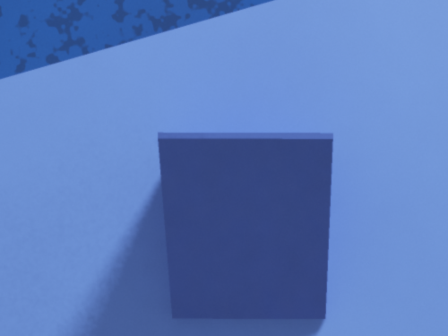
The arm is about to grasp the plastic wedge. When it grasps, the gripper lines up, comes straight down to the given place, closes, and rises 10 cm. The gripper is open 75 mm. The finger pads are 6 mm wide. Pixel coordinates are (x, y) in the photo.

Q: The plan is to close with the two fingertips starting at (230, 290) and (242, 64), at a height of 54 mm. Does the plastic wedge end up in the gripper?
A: No.
